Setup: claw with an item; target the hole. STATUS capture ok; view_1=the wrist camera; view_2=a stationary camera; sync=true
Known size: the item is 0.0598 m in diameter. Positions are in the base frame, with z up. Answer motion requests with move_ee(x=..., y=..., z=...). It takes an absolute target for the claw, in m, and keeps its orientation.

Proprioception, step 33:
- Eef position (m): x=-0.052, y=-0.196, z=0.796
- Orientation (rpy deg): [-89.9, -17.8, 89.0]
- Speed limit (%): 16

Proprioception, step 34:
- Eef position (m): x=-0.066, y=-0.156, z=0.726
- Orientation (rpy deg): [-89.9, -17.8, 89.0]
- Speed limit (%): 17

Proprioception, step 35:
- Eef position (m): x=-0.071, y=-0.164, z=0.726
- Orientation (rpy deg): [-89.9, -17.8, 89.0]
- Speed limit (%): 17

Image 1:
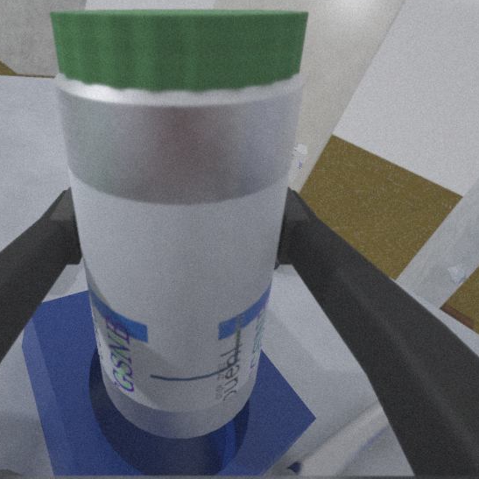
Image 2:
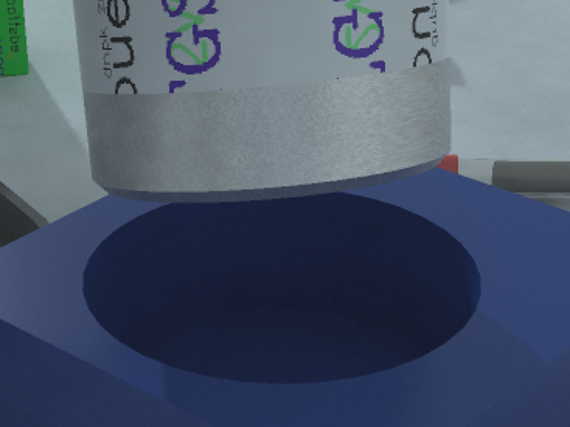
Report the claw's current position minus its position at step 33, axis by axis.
x=-0.019, y=0.032, z=-0.070
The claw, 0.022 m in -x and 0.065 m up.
move_ee(x=-0.093, y=-0.164, z=0.791)
